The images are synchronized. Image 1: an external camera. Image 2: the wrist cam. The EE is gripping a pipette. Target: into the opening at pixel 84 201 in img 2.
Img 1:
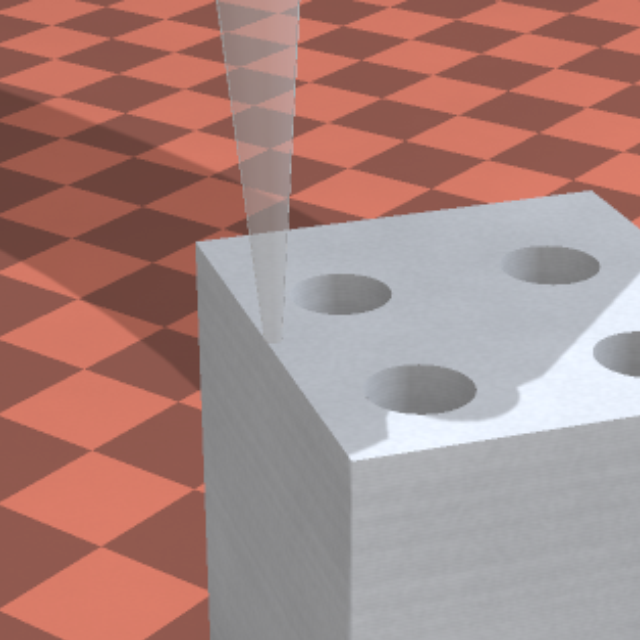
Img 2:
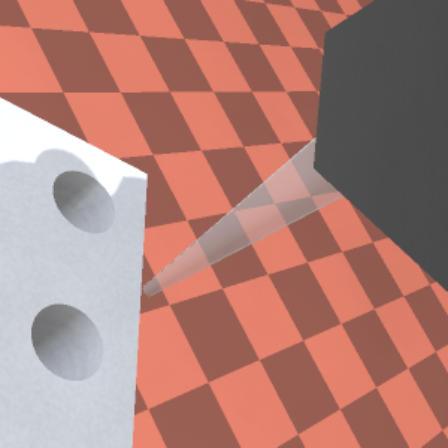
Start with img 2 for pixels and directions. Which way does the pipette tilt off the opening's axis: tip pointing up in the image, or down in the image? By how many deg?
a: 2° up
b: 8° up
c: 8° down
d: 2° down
a
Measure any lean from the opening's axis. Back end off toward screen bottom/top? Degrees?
Toward screen bottom, 2°
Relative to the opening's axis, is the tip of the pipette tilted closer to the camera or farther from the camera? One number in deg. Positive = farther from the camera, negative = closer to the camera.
2
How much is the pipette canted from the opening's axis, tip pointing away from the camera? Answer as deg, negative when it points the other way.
2
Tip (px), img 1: (273, 340)
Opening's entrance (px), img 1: (419, 388)
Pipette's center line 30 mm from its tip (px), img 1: (261, 63)
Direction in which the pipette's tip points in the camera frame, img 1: [0.05, 0.90, 0.44]
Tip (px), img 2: (147, 290)
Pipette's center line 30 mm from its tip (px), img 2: (280, 200)
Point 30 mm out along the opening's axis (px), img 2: (207, 96)
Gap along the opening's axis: 1.6 mm
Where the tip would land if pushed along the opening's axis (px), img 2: (141, 295)
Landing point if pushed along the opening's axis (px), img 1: (273, 353)
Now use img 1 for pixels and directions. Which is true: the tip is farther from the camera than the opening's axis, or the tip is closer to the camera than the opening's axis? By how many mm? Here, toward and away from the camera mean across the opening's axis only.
Farther, 8.6 mm
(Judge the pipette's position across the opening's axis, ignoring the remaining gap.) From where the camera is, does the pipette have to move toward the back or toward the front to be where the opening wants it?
front
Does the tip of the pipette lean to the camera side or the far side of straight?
It leans to the camera side, by 3°.
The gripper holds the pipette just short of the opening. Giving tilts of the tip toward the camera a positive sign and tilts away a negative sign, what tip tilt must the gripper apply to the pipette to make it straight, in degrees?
-3°
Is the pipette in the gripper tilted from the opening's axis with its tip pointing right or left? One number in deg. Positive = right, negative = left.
2
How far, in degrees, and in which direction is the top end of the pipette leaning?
2° to the left
